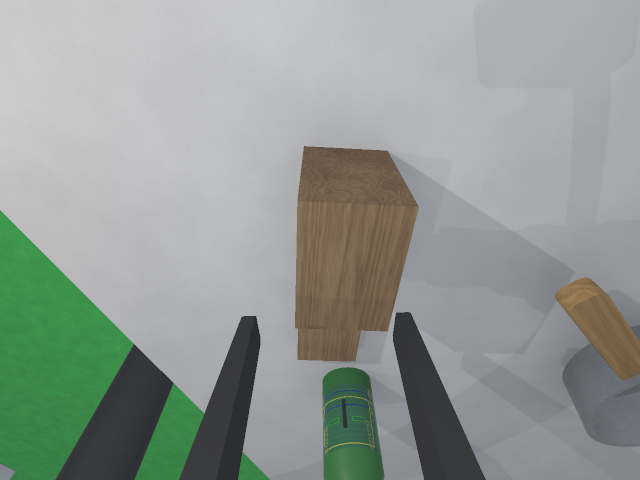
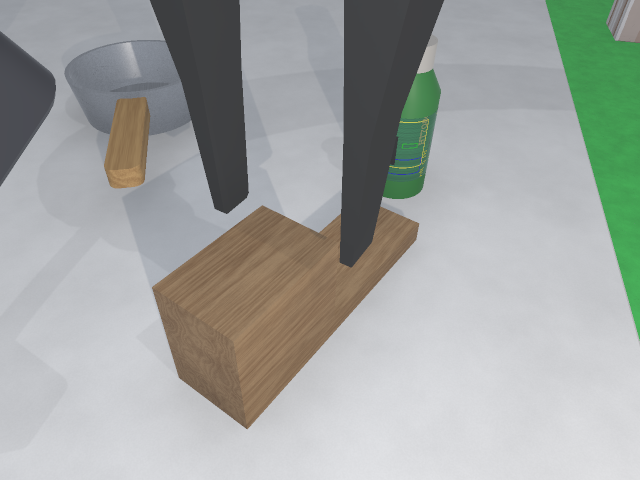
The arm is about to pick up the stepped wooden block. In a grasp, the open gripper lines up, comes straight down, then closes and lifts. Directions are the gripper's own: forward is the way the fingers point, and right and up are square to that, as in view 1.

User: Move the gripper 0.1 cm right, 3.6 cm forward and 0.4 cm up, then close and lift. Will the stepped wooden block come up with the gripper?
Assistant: No.

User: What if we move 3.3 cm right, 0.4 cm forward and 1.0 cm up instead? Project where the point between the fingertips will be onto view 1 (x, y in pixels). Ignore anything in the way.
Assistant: (404, 299)

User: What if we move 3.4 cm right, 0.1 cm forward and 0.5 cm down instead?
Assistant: (406, 330)

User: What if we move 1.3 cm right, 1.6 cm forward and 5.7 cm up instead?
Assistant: (357, 182)

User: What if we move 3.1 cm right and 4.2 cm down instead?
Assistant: (391, 383)

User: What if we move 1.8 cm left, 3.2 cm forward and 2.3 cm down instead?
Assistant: (291, 310)

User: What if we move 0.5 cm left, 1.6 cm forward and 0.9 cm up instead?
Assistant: (312, 284)

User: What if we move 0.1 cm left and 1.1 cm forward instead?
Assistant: (322, 306)
